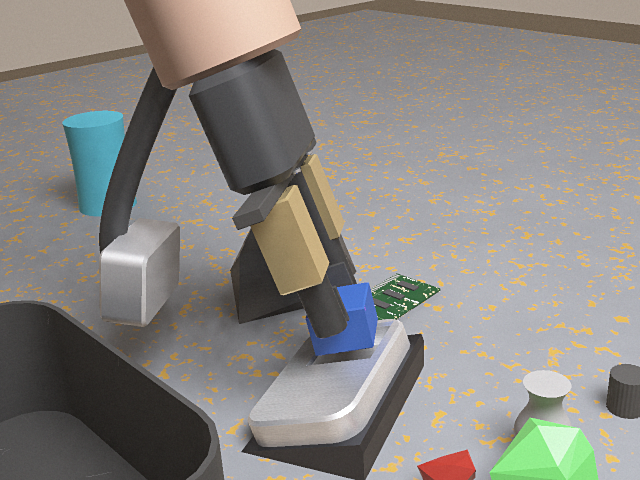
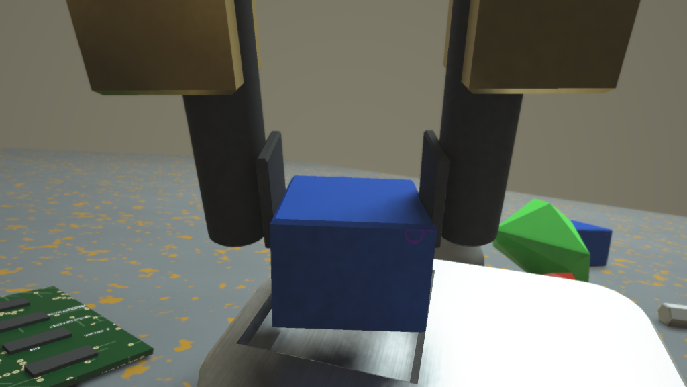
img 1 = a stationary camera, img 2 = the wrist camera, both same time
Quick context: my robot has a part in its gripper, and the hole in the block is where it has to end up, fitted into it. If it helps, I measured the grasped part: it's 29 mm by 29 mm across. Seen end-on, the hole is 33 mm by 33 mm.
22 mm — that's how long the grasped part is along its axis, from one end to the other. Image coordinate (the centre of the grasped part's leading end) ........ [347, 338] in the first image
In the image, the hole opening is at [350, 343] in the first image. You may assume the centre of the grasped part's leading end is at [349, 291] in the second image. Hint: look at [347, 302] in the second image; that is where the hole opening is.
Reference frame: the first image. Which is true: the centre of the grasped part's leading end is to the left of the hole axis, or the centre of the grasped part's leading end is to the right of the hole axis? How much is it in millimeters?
0 mm
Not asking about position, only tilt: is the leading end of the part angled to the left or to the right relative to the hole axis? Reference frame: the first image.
left
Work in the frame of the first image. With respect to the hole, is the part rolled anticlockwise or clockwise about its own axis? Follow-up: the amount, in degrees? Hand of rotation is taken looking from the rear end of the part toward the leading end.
15° anticlockwise
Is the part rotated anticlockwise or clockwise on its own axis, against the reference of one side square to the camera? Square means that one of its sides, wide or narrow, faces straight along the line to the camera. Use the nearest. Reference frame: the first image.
clockwise
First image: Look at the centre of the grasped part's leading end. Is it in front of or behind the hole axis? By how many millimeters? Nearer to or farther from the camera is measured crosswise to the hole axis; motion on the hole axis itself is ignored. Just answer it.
0 mm
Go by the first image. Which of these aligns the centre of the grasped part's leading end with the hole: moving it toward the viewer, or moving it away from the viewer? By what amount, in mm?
0 mm
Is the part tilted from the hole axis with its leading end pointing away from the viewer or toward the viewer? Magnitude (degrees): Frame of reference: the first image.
4° away
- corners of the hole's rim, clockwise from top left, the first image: [334, 330], [389, 322], [368, 356], [309, 363]
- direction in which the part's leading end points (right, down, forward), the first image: [0.24, 0.91, 0.34]
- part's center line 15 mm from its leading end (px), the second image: [351, 229]
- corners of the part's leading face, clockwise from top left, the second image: [295, 260], [403, 264], [420, 332], [277, 327]
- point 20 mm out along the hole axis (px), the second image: [347, 225]
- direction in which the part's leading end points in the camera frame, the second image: [-0.04, 0.95, 0.32]
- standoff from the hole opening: 3 mm
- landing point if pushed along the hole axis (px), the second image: [349, 302]
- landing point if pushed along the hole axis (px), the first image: [350, 343]
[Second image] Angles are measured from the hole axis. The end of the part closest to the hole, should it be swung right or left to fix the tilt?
It should be swung right.
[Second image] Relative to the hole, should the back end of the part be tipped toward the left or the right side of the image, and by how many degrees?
Toward the left side, 2 degrees
